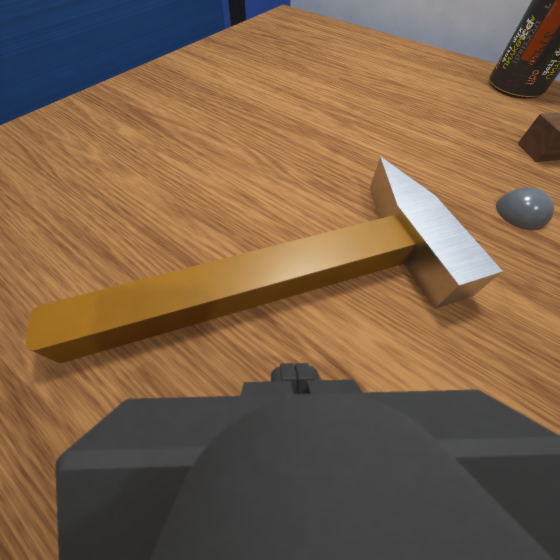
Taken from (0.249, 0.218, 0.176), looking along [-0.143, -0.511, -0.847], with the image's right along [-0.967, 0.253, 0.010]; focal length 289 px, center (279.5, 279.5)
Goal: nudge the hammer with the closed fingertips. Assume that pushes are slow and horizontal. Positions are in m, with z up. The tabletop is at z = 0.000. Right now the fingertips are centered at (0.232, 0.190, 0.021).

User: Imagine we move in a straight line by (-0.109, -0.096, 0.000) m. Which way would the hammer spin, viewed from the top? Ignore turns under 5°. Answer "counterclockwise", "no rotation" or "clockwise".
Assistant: clockwise

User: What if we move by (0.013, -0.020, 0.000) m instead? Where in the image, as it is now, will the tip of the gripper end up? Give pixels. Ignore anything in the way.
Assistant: (261, 358)

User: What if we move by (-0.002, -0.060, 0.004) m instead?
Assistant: (271, 286)
